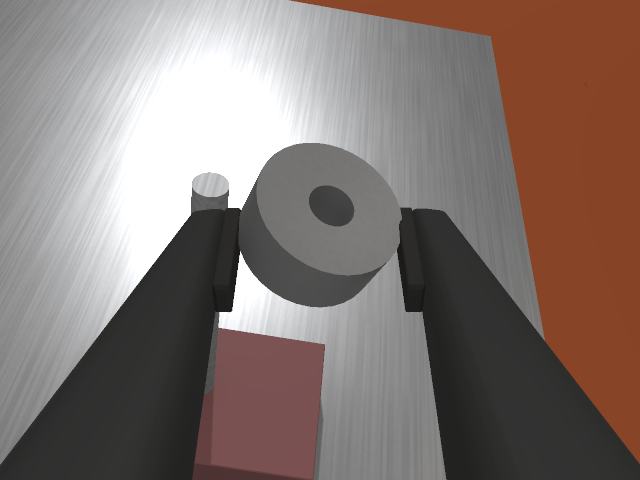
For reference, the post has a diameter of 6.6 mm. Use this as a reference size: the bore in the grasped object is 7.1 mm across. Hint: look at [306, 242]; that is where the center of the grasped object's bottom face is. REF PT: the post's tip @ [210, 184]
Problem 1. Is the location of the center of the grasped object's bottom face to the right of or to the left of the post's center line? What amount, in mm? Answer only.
right, 17 mm

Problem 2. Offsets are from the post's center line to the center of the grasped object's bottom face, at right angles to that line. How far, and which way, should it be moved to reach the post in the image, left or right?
17 mm left

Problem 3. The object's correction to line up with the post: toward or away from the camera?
Away

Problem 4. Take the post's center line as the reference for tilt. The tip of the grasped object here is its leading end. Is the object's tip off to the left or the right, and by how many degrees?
The left, 13°

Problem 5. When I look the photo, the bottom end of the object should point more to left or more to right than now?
right

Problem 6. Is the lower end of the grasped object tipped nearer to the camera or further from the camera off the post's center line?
further
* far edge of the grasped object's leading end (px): [313, 185]
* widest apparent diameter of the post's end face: 38 px
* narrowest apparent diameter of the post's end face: 25 px
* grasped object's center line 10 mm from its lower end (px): [330, 207]
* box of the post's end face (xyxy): [191, 172, 229, 197]
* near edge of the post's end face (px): [208, 197]
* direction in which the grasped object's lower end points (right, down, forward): [-0.35, 0.51, 0.79]
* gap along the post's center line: 5 mm
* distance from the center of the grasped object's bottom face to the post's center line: 23 mm
